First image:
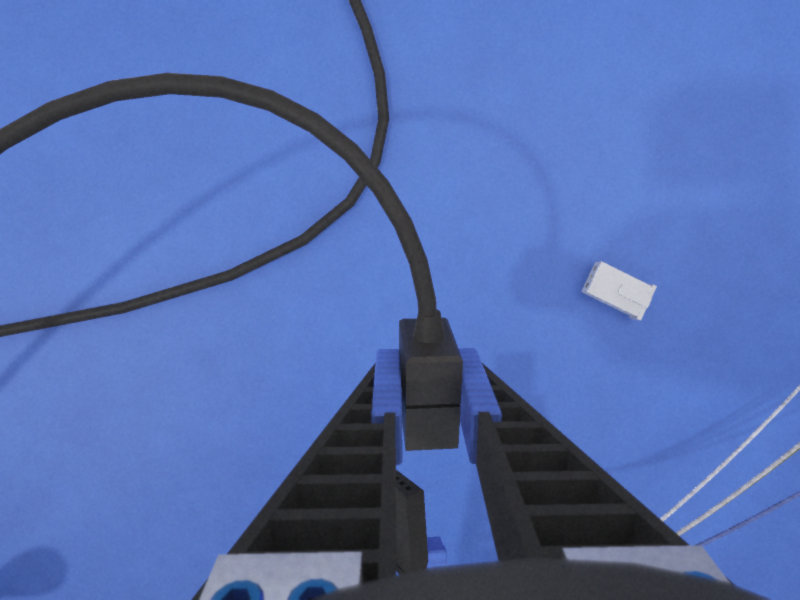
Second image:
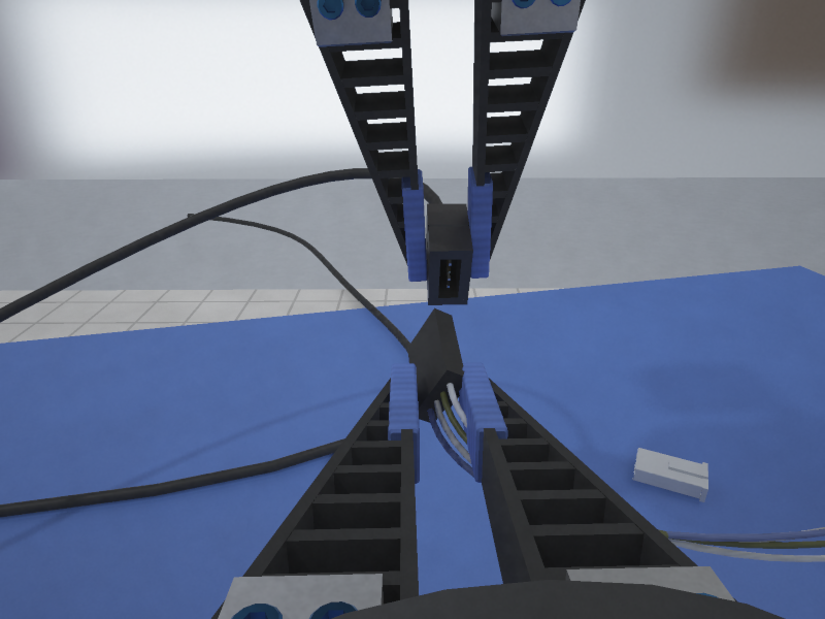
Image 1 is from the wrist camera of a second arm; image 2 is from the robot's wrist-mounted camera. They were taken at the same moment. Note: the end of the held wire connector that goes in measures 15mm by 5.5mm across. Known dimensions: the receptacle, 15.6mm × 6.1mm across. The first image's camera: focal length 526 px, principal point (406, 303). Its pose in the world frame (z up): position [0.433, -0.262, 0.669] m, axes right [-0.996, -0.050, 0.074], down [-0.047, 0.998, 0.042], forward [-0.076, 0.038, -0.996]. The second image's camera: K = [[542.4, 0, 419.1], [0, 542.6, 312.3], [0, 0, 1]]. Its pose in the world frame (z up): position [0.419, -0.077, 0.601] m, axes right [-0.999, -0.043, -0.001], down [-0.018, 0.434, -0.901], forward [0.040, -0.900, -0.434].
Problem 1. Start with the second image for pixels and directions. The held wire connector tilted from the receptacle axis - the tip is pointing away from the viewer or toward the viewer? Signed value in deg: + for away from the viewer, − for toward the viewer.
11
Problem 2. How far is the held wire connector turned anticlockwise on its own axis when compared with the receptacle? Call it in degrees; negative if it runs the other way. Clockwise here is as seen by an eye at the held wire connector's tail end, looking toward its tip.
-29
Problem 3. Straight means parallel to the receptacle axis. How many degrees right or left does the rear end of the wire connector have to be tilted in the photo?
4° left.
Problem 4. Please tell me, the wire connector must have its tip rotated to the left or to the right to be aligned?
To the right.
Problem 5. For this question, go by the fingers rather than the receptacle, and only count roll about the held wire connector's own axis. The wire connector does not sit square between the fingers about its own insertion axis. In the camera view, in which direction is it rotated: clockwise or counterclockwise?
Clockwise
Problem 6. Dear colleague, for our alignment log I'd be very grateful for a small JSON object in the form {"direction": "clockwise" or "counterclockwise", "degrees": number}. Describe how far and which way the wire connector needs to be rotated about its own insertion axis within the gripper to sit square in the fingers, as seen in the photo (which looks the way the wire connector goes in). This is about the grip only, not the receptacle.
{"direction": "counterclockwise", "degrees": 29}
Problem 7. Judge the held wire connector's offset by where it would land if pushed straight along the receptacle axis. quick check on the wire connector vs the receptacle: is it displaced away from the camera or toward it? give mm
away from the camera, 0.7 mm
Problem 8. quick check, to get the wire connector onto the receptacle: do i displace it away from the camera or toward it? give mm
toward the camera, 0.7 mm
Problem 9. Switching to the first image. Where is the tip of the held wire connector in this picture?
(399, 480)
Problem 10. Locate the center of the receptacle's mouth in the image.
(426, 421)
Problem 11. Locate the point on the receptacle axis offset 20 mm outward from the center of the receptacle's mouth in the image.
(425, 484)
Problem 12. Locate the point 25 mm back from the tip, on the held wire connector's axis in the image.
(405, 562)
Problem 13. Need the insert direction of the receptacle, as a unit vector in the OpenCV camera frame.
[0.01, -0.92, -0.39]
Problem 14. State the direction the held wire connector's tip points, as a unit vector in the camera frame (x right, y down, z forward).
[-0.06, -0.98, -0.21]
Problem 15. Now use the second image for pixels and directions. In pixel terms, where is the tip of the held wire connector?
(429, 331)
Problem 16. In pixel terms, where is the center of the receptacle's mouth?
(449, 279)
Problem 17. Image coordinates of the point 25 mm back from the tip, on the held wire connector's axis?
(439, 394)
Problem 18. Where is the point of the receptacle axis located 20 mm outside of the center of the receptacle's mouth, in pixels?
(454, 329)
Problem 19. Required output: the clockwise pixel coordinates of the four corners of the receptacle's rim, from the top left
(440, 259), (461, 259), (458, 297), (438, 298)
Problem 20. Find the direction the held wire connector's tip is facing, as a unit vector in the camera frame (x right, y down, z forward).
[-0.08, -0.58, 0.81]
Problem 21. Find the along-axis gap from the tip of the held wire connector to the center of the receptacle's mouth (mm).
19.5 mm
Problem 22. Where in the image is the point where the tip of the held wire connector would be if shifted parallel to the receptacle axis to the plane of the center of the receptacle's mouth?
(426, 282)
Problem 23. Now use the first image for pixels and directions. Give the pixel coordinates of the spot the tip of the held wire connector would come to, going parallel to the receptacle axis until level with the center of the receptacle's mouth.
(399, 419)
